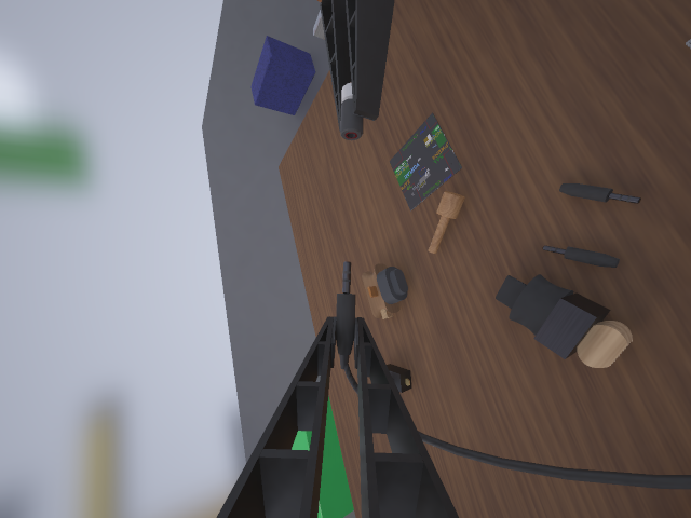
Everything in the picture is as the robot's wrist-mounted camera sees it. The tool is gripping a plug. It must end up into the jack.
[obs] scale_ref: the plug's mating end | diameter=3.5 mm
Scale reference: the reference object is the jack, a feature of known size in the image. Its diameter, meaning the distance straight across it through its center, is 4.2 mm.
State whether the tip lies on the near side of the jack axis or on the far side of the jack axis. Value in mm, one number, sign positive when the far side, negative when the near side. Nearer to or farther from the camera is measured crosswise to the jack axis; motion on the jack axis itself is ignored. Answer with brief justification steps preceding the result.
Tip at [347, 261], jack at [351, 135]
Gap along the axis ≈ 60.2 mm
Pushed straight in, it lands at [351, 131]
Its miss has a component of 4.2 px to the near side
Scale that way ≈ 1.15 px/mm
Offset = 4.2 / 1.15 = 3.7 mm
Answer: -3.7
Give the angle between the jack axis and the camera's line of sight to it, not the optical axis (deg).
61°
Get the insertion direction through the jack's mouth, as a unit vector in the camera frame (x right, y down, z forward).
[0.03, -1.00, 0.09]
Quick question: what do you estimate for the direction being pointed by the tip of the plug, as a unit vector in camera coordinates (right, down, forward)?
[0.03, -1.00, 0.09]
